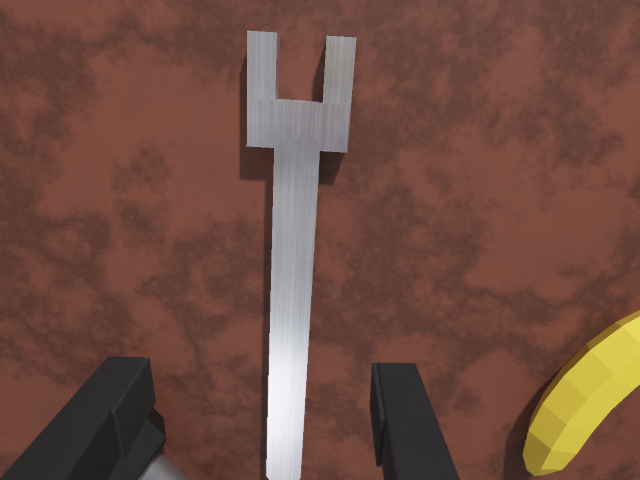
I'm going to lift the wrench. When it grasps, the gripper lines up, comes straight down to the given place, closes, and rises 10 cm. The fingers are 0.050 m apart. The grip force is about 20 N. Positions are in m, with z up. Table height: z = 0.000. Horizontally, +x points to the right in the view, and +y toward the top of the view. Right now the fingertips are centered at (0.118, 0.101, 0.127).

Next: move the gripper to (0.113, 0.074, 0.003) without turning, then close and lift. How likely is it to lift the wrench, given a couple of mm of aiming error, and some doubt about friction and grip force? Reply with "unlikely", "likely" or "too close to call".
likely

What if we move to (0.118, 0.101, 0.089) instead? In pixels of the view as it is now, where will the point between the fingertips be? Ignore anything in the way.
(279, 303)

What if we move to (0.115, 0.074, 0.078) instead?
(276, 355)
